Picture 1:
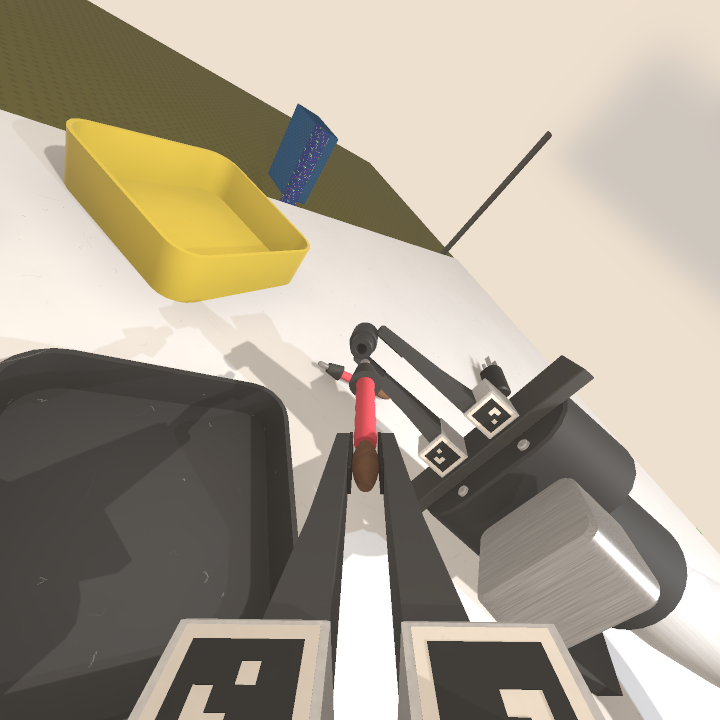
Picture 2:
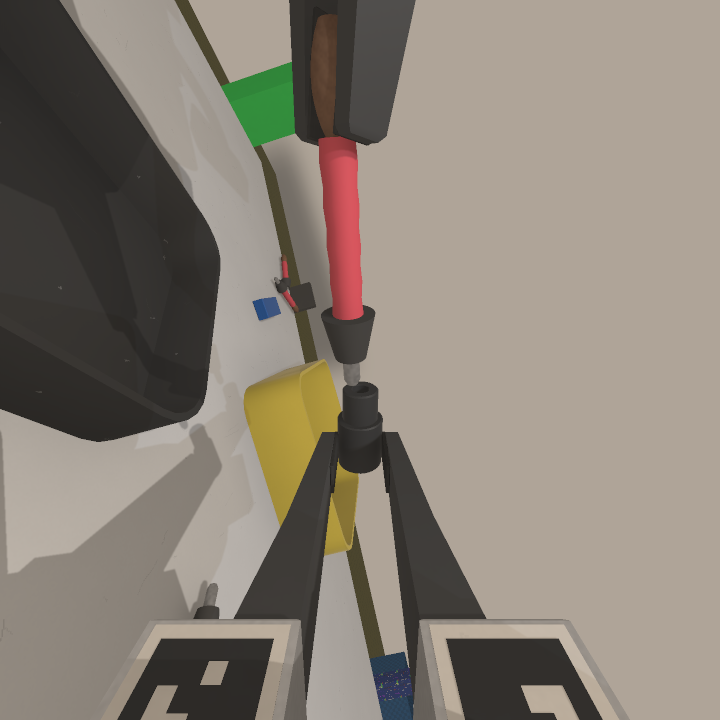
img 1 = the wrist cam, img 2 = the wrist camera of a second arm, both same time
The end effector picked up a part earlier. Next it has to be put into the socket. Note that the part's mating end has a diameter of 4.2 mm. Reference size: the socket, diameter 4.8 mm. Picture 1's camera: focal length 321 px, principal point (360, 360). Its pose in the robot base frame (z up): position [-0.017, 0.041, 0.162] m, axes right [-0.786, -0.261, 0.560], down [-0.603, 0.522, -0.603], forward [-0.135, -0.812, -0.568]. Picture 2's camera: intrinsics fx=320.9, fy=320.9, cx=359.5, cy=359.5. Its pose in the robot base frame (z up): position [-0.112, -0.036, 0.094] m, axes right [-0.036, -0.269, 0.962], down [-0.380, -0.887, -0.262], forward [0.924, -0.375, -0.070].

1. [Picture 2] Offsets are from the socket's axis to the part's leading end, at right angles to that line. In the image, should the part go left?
No

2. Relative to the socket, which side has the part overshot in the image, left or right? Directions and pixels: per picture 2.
Left

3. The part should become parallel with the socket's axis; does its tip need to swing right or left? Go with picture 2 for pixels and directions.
left

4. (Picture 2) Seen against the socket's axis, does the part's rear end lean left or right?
left

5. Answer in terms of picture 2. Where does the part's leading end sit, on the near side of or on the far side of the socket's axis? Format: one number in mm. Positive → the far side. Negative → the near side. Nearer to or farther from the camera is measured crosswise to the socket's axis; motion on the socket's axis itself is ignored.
-4.5

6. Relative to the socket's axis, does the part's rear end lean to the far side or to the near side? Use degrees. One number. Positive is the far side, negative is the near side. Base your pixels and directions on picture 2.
-8
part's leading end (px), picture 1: (365, 361)
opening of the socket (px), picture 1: (361, 348)
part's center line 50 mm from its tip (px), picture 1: (365, 441)
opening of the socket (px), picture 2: (360, 388)
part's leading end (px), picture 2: (352, 383)
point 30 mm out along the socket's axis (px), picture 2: (361, 276)
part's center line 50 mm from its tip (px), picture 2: (337, 150)
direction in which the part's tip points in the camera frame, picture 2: [0.04, 0.86, 0.51]
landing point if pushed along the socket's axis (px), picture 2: (352, 396)
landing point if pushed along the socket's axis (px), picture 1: (366, 358)

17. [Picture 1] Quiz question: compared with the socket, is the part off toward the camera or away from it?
Away from it
